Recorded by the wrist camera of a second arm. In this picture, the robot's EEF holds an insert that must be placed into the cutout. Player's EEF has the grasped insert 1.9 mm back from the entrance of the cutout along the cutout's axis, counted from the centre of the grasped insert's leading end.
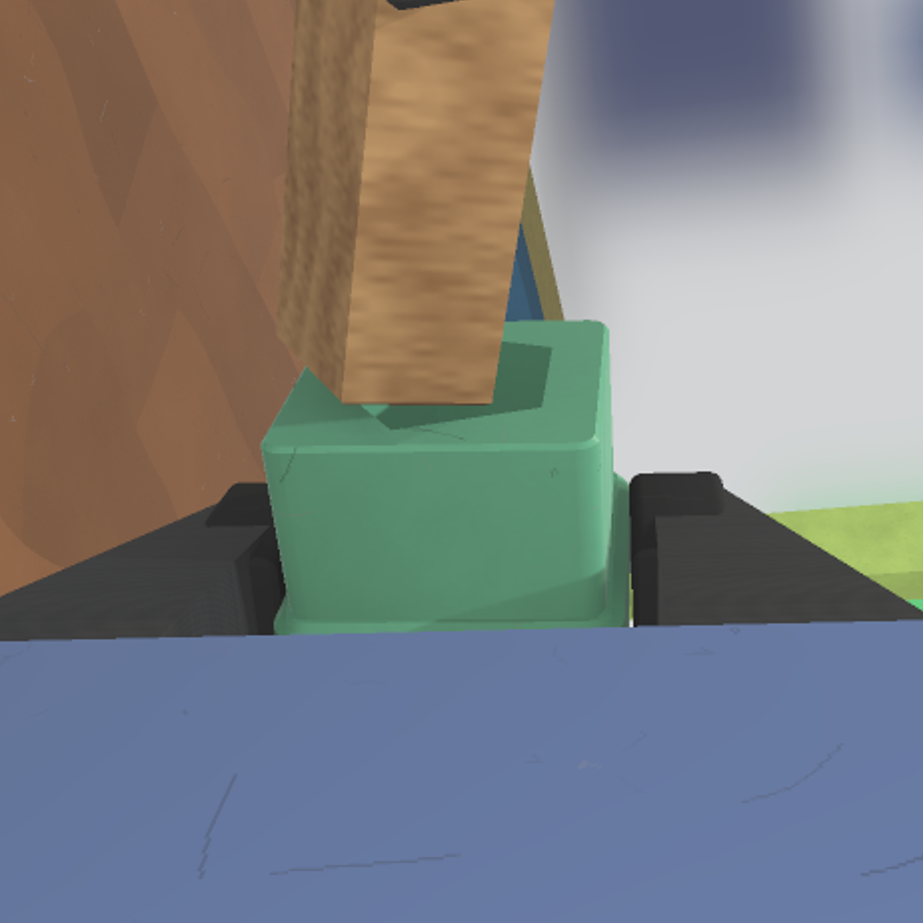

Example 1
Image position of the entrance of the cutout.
[449, 377]
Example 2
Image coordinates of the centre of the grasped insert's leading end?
[398, 360]
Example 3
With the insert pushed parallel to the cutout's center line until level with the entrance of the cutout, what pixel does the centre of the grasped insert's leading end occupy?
[400, 381]
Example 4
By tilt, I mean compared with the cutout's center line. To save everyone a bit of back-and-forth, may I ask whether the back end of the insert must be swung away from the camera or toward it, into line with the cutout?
Away
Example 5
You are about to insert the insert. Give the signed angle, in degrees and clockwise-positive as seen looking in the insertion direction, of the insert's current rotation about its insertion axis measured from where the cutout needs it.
-2°
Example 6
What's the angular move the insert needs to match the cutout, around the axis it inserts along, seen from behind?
2 degrees clockwise
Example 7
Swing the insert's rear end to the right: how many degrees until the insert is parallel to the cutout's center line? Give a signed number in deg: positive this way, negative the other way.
-12
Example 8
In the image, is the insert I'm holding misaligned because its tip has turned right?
No
